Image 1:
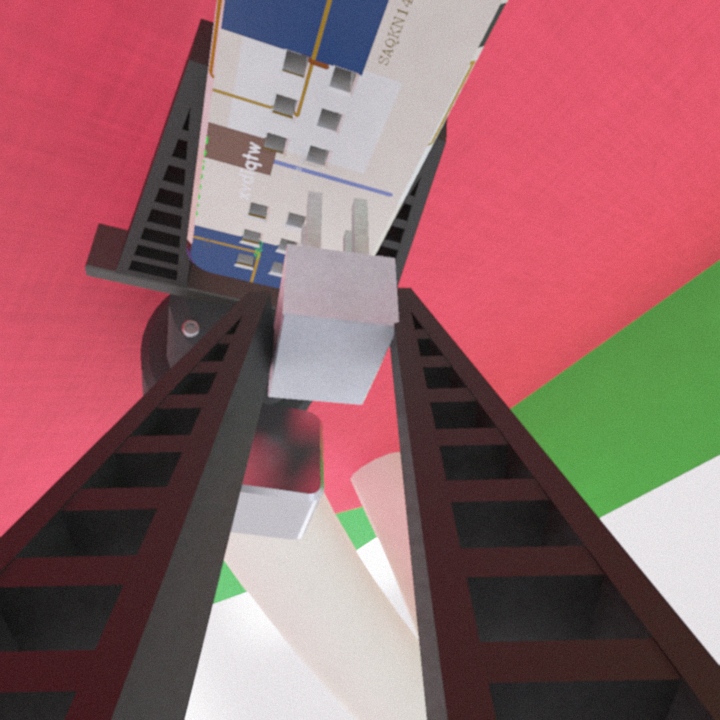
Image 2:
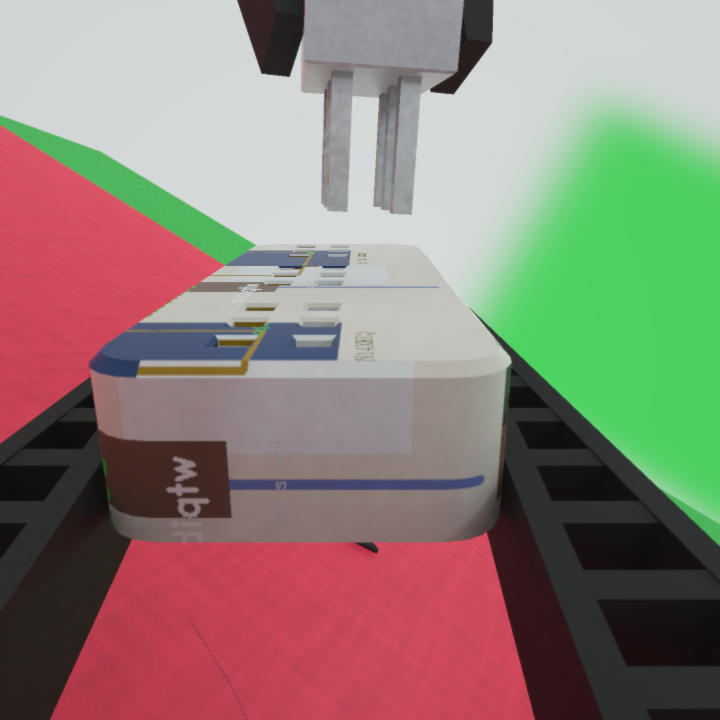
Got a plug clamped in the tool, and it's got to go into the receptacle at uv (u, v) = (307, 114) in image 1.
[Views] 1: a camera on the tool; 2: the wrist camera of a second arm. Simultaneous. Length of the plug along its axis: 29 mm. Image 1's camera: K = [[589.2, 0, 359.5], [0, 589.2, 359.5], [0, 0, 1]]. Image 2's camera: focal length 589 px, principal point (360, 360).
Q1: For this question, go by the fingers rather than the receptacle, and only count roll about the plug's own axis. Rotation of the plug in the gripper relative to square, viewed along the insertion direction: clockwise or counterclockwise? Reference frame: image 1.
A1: Clockwise
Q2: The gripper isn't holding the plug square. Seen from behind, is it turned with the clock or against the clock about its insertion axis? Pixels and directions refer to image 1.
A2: It's turned with the clock.
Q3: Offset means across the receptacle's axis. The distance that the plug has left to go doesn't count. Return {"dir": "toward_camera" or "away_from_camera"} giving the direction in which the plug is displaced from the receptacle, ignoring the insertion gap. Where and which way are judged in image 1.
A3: {"dir": "away_from_camera"}
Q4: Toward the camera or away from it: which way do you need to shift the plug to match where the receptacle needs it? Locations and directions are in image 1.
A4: Toward
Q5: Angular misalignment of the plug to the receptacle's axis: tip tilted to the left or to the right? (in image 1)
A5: left
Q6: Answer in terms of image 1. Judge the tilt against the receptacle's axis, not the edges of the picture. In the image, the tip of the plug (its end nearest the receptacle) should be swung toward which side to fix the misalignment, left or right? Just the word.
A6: right
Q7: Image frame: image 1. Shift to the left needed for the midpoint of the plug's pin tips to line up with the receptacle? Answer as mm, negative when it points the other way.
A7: 6
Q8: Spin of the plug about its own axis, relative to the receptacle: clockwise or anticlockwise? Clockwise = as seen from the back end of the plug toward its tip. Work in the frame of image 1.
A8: anticlockwise
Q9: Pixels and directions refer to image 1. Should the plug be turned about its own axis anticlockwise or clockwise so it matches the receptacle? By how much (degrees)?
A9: 6° clockwise
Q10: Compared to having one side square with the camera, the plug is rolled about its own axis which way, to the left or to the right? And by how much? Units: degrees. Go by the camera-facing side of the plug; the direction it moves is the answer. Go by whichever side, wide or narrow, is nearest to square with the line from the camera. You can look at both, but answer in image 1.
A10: 9° right
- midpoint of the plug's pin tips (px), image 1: (329, 232)
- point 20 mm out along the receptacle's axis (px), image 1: (296, 194)
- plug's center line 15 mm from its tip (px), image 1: (328, 295)
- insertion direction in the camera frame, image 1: [0.03, -0.84, 0.54]
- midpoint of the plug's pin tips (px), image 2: (361, 208)
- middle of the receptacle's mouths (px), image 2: (307, 274)
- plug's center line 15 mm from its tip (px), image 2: (367, 89)
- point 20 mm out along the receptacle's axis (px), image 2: (304, 147)
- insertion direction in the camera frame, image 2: [0.00, 0.95, 0.30]
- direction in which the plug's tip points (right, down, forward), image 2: [-0.05, 0.95, 0.30]
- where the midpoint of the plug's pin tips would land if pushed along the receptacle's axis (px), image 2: (361, 290)
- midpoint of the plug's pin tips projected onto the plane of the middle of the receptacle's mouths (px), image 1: (332, 190)
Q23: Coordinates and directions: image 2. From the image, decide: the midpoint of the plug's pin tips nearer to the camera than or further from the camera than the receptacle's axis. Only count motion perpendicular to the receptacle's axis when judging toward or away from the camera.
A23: nearer
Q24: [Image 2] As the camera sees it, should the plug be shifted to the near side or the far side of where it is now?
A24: the far side
